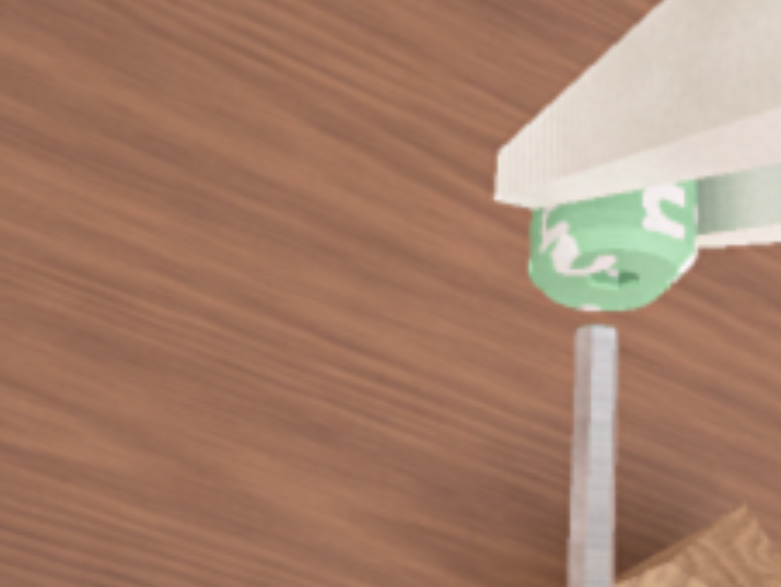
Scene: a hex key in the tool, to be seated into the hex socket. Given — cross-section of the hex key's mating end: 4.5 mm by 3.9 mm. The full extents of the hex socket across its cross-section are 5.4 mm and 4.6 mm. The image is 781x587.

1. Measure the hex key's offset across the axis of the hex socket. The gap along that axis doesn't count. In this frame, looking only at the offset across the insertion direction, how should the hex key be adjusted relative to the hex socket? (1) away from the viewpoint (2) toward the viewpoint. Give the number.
1
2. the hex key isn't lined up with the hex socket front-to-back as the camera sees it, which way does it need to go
back, away from the camera
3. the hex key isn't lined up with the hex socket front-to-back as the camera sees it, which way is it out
forward, toward the camera
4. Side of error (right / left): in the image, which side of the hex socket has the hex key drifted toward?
Left
